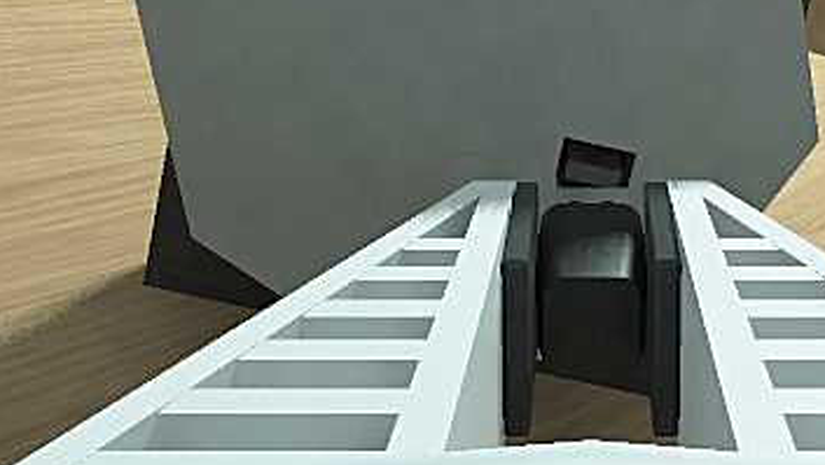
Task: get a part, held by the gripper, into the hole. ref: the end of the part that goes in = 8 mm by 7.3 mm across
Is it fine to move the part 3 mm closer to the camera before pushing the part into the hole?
Not yet. Twist the part 13° clockwise, as seen from its back end. Then make that move, and slide it straight in.

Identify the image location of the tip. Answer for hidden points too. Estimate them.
[591, 218]

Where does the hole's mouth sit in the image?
[592, 177]

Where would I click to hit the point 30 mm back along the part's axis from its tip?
[591, 327]

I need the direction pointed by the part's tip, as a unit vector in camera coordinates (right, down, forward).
[0.00, -0.22, 0.98]

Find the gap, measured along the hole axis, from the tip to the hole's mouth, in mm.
8 mm

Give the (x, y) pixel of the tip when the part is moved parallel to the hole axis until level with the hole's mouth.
[591, 198]

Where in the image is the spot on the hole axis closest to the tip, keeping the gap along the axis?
[592, 196]
